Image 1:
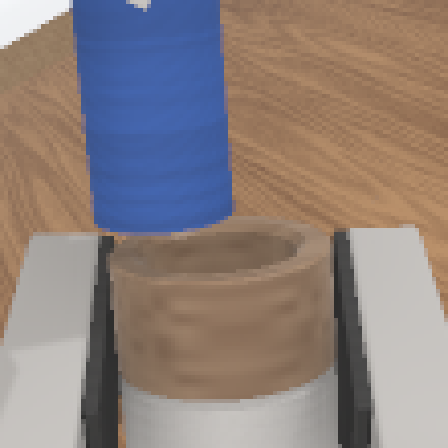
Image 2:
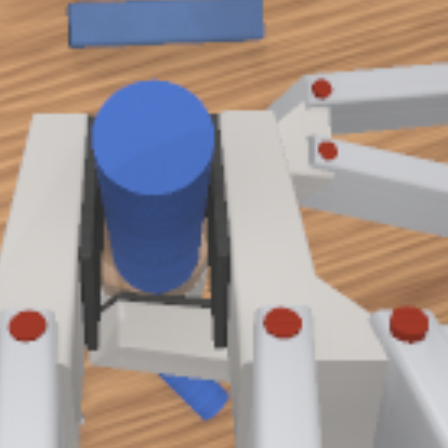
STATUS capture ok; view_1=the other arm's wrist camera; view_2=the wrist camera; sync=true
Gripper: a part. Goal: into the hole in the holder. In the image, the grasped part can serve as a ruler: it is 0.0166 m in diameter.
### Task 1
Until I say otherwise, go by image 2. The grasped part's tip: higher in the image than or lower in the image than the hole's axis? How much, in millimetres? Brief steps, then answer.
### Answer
Tip at (155, 249), hole at (145, 225)
Gap along the axis ≈ 5.0 mm
Pushed straight in, it lands at (156, 256)
Its miss has a component of 30.9 px toward the bottom of the picture
Scale that way ≈ 4.98 px/mm
Offset = 30.9 / 4.98 = 6.2 mm
Answer: lower, 6.2 mm
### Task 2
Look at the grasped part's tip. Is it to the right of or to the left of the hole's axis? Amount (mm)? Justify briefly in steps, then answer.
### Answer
Tip at (155, 249), hole at (145, 225)
Gap along the axis ≈ 5.0 mm
Pushed straight in, it lands at (156, 256)
Its miss has a component of 10.5 px right
Scale that way ≈ 5.11 px/mm
Offset = 10.5 / 5.11 = 2.1 mm
Answer: right, 2.1 mm
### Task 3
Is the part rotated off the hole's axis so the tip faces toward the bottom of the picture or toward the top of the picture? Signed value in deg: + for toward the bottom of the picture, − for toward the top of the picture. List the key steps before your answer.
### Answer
Tip at (155, 249)
50 mm back along its center line: (153, 163)
If it were straight, that would be at (153, 163)
The difference has a component of 0.0 px toward the top of the picture
At about 6.5 px/mm, that's 0.0 / 6.5 = 0.0 mm
Its rear end leans asin(0.0 / 50) = 0° that way
Answer: 0
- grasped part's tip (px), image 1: (163, 214)
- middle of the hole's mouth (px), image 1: (219, 246)
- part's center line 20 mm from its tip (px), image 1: (149, 45)
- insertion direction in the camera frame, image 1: [0.07, 0.95, 0.29]
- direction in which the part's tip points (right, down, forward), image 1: [0.07, 0.95, 0.29]
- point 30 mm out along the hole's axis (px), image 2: (142, 177)
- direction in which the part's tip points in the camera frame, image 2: [0.01, 0.38, 0.93]
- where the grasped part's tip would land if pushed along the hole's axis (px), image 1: (167, 254)
